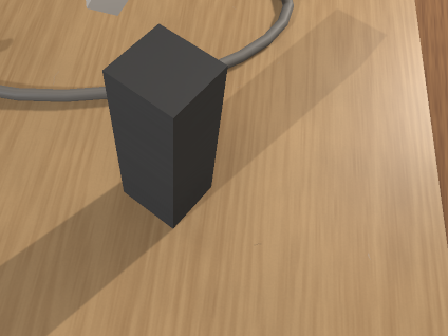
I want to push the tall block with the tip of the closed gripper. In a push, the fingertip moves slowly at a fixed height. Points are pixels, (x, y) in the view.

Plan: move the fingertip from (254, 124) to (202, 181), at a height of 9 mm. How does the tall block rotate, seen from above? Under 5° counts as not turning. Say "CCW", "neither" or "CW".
CW
